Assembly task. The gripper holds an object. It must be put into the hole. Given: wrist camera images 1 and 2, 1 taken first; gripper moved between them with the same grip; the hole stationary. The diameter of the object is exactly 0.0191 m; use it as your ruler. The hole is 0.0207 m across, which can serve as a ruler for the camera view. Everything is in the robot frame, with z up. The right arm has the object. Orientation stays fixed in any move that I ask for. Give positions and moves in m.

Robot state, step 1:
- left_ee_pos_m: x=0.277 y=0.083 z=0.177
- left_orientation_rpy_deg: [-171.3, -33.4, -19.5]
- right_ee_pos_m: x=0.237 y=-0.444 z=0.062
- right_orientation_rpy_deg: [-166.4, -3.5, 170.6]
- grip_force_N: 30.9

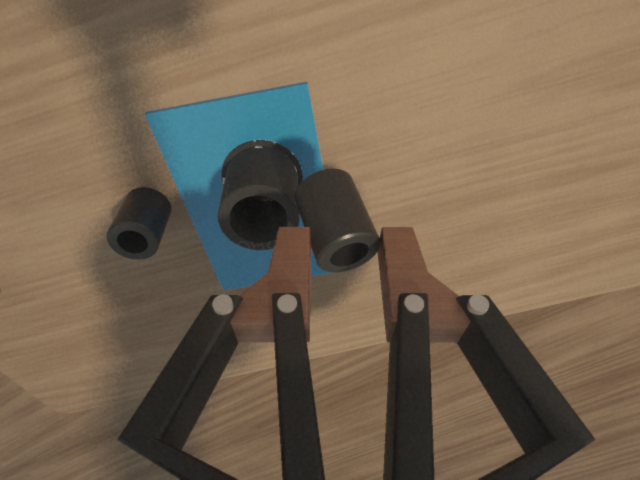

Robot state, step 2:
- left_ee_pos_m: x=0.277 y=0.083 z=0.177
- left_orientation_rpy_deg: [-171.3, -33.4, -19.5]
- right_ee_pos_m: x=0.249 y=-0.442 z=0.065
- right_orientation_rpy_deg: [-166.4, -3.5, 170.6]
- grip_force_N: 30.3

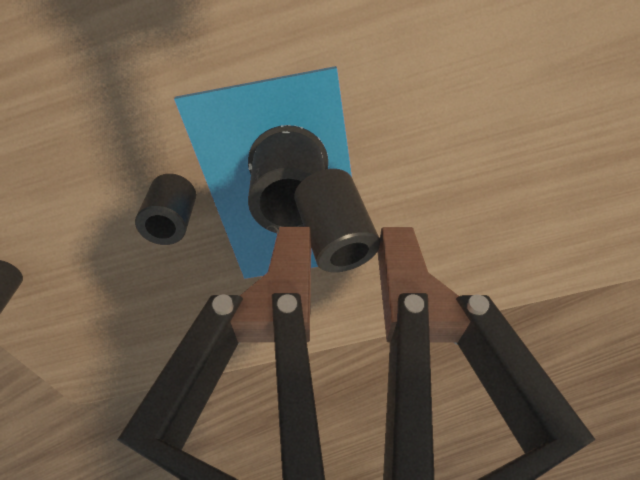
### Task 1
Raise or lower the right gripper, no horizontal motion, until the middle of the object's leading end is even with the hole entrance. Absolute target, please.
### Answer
x=0.249 y=-0.442 z=0.051
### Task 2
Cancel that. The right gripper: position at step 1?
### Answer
x=0.237 y=-0.444 z=0.062
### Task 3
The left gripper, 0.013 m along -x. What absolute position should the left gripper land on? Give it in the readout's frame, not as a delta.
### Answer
x=0.264 y=0.083 z=0.177
